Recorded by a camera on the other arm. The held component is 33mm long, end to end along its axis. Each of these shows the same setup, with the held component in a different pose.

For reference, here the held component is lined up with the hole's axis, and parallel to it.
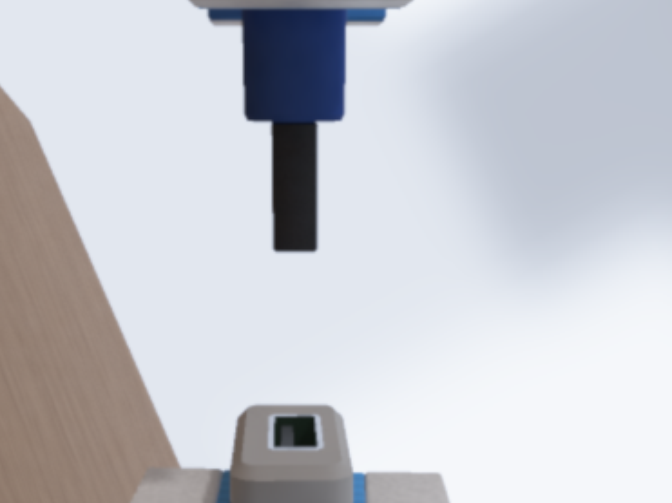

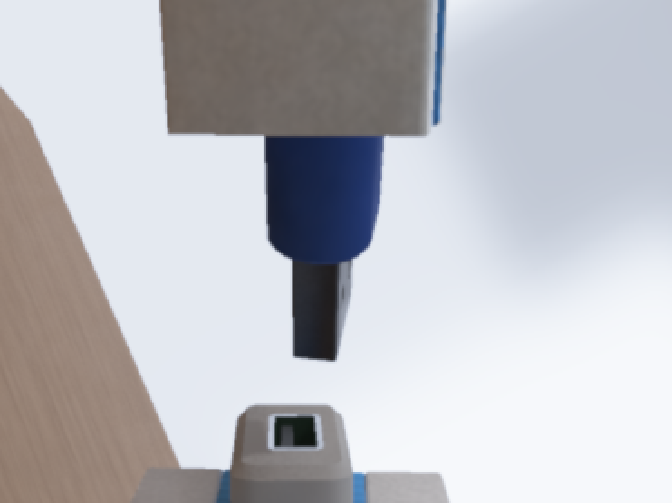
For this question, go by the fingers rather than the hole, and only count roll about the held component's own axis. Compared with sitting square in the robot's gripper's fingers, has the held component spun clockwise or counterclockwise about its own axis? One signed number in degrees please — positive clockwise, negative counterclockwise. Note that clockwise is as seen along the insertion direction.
-0.1

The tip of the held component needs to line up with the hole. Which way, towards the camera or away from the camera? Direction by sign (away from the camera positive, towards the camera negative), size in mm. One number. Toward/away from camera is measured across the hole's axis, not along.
4.5

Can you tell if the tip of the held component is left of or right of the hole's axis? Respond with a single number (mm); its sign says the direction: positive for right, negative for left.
3.0

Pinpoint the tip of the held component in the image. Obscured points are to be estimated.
[322, 325]

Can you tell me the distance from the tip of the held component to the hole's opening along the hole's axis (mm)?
12.8 mm

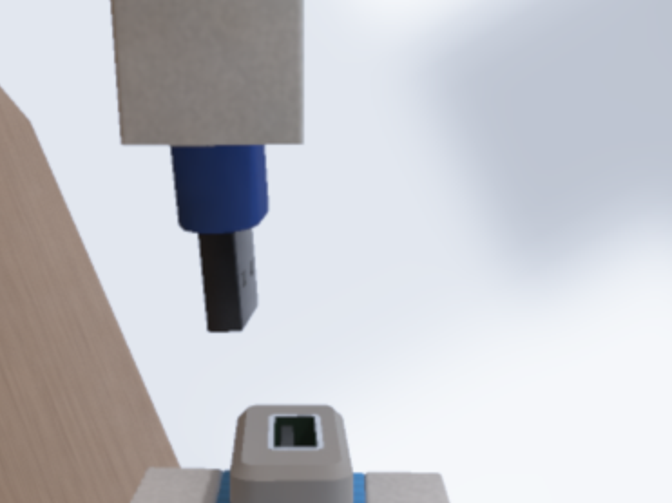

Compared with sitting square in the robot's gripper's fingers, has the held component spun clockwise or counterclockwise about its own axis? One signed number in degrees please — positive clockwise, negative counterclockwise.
8.5

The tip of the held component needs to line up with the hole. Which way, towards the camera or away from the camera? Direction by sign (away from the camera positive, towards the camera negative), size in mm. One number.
-19.5

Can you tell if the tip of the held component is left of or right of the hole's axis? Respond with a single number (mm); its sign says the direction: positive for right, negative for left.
-7.1

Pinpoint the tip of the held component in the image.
[233, 319]

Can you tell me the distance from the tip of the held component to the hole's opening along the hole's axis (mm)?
8.8 mm

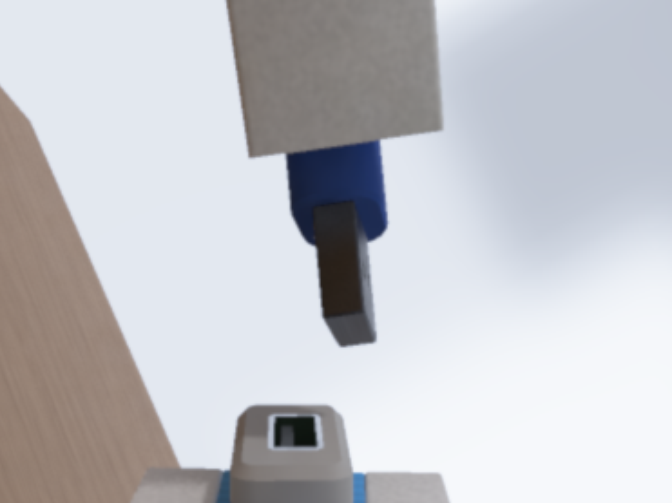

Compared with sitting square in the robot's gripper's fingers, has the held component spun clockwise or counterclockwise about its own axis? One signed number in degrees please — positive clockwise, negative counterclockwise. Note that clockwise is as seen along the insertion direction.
8.8

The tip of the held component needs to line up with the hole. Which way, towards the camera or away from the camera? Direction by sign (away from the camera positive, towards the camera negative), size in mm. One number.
0.4

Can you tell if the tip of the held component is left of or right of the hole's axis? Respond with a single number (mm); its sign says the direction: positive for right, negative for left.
6.1

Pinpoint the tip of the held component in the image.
[351, 331]

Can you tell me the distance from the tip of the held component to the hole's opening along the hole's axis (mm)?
11.4 mm
